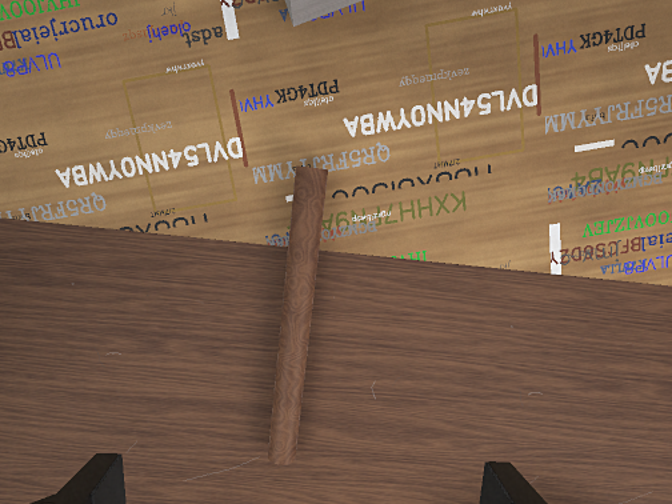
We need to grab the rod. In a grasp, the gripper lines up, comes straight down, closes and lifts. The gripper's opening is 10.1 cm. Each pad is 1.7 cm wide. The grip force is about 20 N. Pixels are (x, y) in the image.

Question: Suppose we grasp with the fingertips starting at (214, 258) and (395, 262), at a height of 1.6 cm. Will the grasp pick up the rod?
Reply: No
